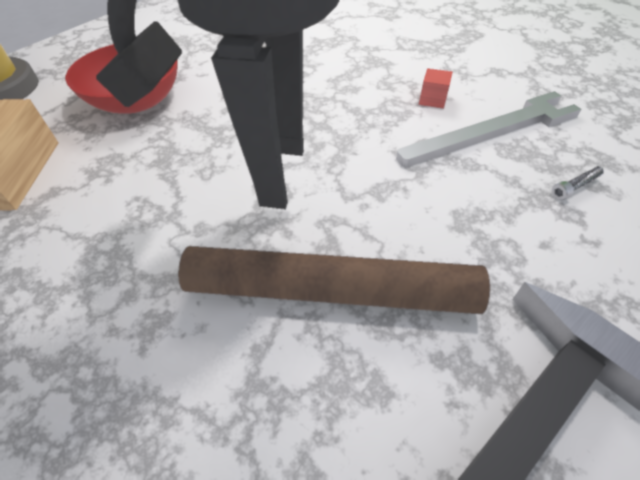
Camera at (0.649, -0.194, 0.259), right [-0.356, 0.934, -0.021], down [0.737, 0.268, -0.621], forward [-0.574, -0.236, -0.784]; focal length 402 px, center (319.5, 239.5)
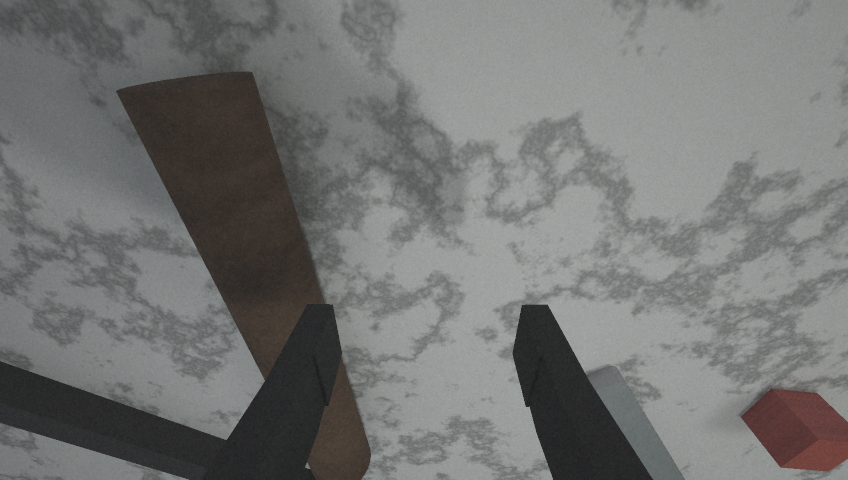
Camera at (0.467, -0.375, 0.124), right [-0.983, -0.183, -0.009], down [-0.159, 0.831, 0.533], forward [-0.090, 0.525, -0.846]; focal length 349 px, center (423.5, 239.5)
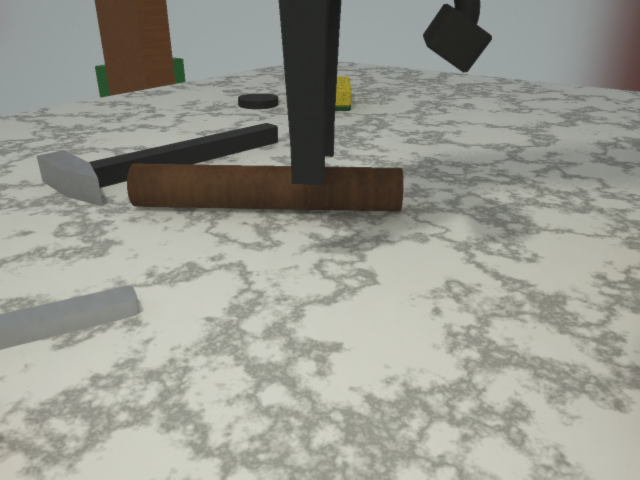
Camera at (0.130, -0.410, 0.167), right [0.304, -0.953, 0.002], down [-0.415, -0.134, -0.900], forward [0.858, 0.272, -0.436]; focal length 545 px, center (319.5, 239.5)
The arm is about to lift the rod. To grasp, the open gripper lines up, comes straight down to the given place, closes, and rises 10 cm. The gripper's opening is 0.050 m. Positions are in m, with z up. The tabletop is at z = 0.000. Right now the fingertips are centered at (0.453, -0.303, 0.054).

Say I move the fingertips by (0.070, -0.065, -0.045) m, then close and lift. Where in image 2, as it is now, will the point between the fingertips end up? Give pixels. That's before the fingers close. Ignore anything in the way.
(218, 5)

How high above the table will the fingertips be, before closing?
0.009 m

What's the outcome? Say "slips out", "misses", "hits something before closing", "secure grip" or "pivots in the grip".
misses

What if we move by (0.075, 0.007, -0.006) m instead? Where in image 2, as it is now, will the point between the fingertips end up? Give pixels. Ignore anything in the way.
(165, 294)

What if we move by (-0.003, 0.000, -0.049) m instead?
(435, 239)

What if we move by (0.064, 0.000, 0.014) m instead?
(149, 338)

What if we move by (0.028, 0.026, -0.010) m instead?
(329, 349)

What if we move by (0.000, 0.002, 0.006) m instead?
(425, 352)

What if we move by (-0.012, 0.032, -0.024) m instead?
(442, 343)

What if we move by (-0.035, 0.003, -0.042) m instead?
(512, 267)
